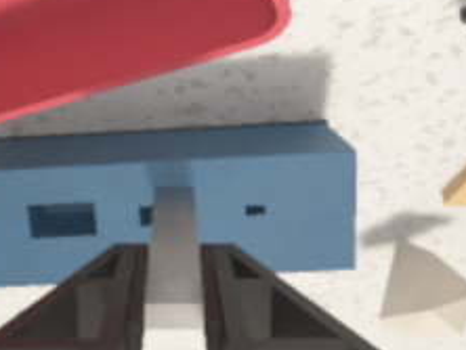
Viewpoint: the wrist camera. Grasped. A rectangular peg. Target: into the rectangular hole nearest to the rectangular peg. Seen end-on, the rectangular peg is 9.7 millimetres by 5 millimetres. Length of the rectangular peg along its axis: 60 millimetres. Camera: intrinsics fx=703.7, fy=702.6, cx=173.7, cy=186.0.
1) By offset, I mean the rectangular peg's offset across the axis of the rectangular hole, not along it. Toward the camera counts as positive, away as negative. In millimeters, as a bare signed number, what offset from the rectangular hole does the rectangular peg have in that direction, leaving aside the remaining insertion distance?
6
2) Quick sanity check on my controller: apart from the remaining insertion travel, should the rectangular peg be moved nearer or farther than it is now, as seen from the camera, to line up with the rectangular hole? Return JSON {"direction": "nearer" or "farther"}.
{"direction": "farther"}
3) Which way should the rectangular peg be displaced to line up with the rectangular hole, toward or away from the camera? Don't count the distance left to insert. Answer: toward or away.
away
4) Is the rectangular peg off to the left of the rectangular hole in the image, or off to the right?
It's off to the right.
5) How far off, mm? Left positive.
-4 mm
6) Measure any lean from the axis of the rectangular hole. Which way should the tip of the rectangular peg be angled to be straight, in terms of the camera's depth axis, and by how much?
Away from the camera, 3.5°
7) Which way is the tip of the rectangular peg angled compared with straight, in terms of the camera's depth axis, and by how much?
Toward the camera, 3.5°
